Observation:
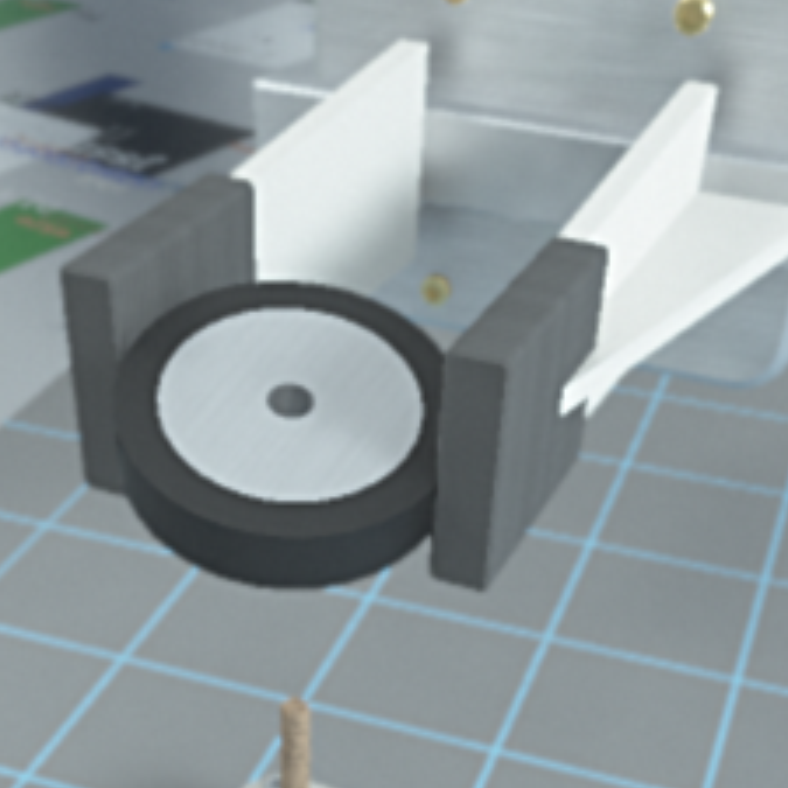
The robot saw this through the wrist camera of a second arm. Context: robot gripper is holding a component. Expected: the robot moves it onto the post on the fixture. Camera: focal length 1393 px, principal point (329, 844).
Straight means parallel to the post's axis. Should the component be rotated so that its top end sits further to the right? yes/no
no
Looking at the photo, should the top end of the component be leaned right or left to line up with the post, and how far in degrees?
Left, 2°
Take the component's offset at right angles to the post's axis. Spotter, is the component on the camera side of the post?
No
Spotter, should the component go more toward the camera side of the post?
Yes
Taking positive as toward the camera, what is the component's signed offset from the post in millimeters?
-2 mm
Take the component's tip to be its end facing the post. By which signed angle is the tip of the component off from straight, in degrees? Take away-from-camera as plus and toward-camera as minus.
+17°
